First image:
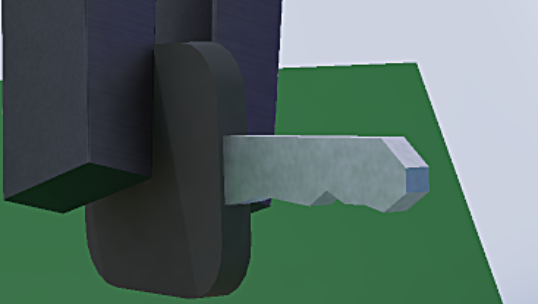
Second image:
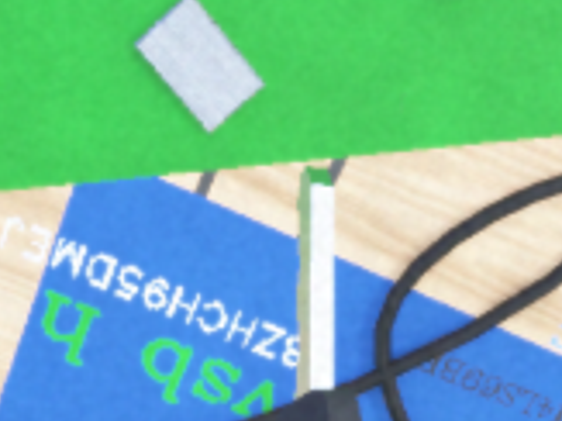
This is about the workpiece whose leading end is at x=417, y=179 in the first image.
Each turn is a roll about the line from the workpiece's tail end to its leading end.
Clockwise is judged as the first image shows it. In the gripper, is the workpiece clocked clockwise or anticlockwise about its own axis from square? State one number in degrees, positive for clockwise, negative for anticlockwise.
-15
